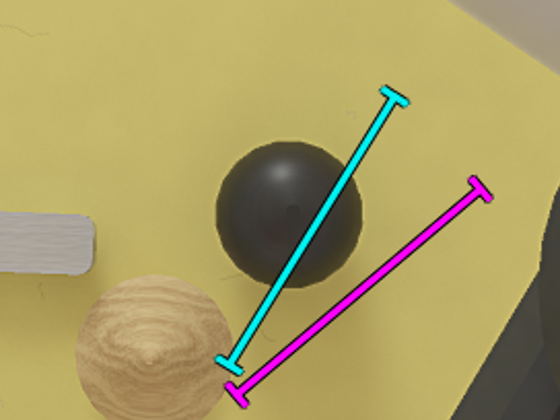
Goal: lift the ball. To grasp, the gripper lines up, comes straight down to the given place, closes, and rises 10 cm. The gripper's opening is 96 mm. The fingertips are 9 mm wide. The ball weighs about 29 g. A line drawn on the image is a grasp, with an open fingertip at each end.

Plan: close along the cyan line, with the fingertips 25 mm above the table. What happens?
It's held firmly, and lifts cleanly.
